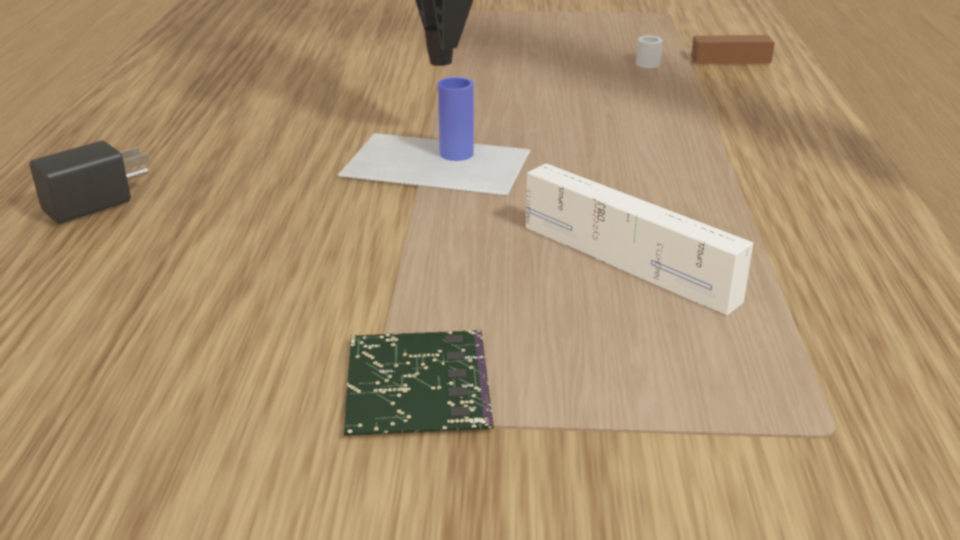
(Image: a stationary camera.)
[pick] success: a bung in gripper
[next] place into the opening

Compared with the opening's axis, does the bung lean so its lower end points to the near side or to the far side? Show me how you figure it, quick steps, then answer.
If it were straight, the bung would be seen about 71° from end-on
It's seen about 75° from end-on
Its back end leans 75 - 71 = 4° to the far side, so its lower end points to the near side
So: near side

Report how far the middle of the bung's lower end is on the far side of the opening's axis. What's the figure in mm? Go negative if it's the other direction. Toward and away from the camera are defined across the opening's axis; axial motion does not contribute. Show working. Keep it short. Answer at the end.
Lower end at (441, 63), opening at (455, 83)
Gap along the axis ≈ 4.5 mm
Pushed straight in, it lands at (441, 69)
Its miss has a component of 14.0 px to the far side
Scale that way ≈ 0.52 px/mm
Offset = 14.0 / 0.52 = 26.9 mm
So: 26.9

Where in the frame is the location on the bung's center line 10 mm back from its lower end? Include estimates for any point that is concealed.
(440, 48)

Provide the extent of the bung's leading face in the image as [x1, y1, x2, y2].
[430, 60, 452, 66]

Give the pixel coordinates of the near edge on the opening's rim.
(455, 88)

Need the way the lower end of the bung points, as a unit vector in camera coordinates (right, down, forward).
[0.04, 0.89, 0.45]

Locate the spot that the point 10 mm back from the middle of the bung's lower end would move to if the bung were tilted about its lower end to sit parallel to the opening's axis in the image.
(440, 48)
